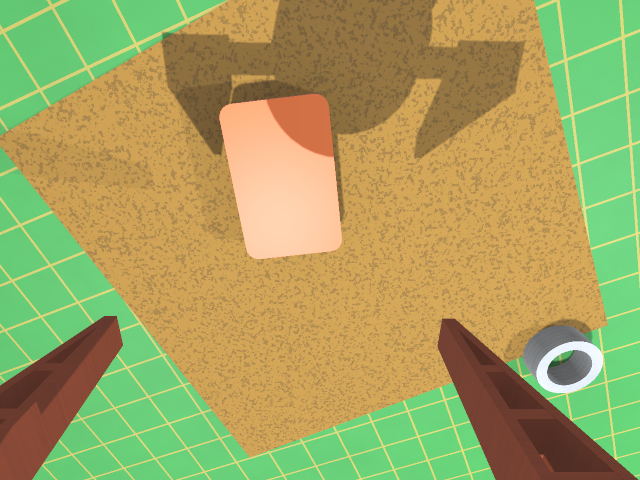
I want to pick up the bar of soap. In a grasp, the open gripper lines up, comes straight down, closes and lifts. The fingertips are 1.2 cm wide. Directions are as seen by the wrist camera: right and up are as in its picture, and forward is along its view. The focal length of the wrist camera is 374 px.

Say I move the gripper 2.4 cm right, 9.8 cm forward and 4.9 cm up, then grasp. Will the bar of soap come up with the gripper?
No.
